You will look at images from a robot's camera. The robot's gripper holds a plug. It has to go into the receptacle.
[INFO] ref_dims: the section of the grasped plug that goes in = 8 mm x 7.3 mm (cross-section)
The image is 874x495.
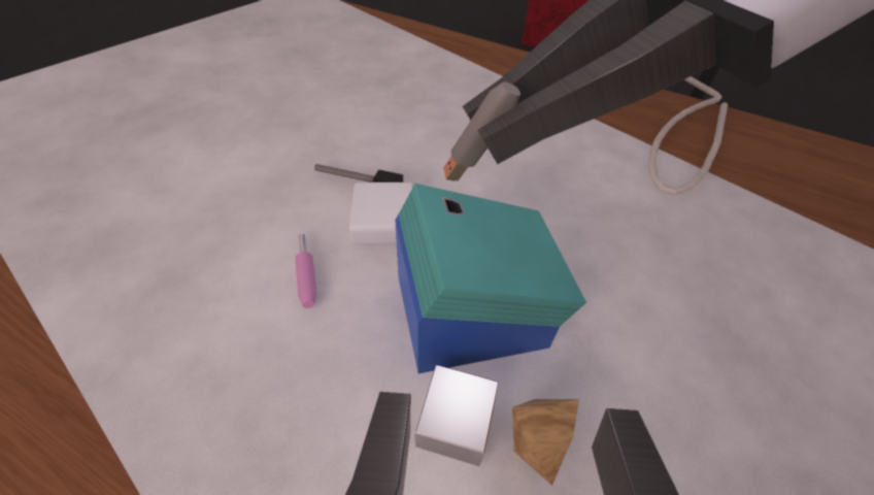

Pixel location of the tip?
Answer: (450, 175)
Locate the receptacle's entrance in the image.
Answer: (453, 206)
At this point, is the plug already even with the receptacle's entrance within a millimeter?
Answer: No
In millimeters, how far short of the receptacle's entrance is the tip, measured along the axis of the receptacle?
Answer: 3.6 mm
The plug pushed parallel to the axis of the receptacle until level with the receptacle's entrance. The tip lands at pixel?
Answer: (447, 180)
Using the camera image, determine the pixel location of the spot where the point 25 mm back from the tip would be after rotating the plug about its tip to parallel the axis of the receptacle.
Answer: (475, 134)
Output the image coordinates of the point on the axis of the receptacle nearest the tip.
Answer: (457, 201)
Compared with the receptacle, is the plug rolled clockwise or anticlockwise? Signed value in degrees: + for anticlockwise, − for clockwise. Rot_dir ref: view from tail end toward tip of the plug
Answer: -1
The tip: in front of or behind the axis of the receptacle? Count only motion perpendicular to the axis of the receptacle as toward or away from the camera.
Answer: Behind
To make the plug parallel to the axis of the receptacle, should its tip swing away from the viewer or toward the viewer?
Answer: Toward
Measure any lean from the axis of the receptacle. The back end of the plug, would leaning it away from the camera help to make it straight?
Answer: Yes
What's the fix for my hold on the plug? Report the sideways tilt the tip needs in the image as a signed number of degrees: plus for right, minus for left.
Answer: 3°
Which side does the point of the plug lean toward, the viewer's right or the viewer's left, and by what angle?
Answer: The viewer's left, 3°
